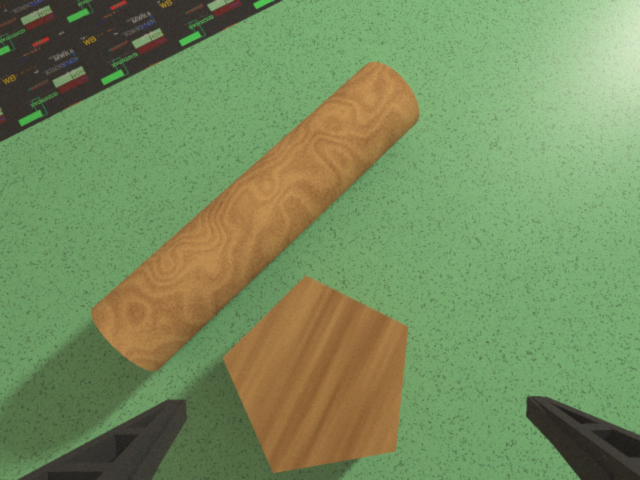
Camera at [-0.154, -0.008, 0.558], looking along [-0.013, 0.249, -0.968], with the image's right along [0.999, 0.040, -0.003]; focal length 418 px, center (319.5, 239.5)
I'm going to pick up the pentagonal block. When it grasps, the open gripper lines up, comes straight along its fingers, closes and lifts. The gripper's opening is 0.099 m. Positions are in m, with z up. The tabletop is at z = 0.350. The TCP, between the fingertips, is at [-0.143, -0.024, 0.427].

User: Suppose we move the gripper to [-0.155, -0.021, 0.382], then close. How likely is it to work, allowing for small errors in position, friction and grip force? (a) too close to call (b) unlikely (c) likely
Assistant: a
